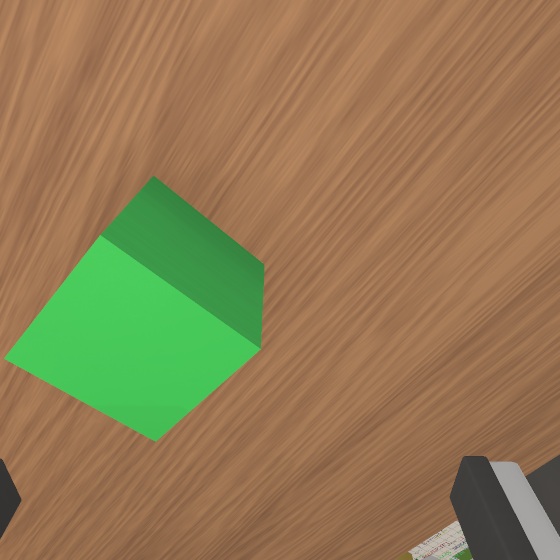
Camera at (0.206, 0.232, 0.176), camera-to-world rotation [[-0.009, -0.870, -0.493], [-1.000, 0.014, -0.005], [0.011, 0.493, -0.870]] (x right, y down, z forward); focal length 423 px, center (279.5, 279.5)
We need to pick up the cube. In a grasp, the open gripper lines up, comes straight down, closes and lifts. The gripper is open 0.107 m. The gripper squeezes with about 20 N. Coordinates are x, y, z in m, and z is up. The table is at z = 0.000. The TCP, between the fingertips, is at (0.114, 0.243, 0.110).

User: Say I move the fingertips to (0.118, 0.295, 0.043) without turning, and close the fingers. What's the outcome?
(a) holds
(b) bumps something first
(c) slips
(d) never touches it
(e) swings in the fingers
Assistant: b

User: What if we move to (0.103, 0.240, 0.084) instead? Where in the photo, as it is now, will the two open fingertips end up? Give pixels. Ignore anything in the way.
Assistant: (77, 424) and (424, 422)
